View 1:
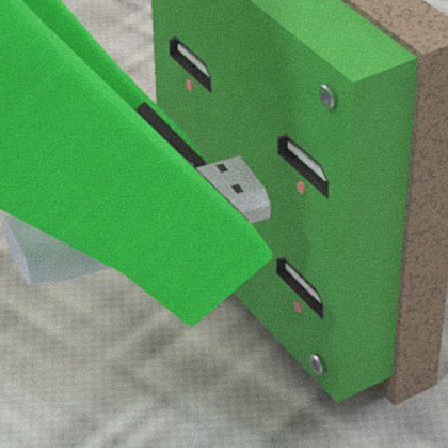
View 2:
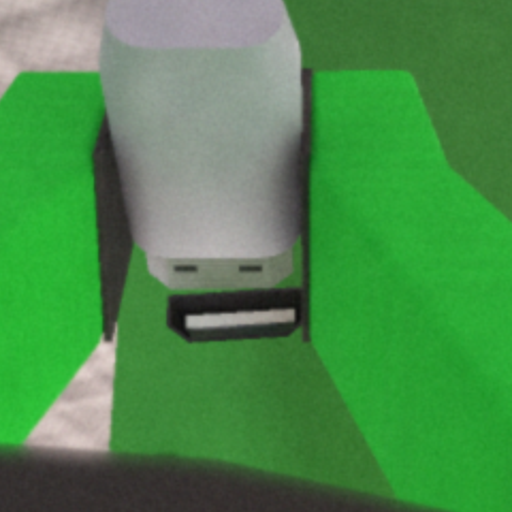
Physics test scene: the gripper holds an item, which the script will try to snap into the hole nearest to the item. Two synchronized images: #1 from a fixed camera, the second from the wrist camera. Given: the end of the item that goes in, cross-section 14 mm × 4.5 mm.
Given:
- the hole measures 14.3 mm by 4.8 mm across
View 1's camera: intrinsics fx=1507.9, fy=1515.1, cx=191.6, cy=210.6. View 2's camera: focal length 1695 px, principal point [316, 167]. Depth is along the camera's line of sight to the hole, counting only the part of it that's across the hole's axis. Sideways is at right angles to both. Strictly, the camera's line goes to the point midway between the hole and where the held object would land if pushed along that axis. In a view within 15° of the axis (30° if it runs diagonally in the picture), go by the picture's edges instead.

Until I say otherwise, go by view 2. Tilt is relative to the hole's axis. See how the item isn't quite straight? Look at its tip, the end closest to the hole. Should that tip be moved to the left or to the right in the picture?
Right

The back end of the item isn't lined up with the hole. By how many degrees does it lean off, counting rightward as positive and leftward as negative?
+7°
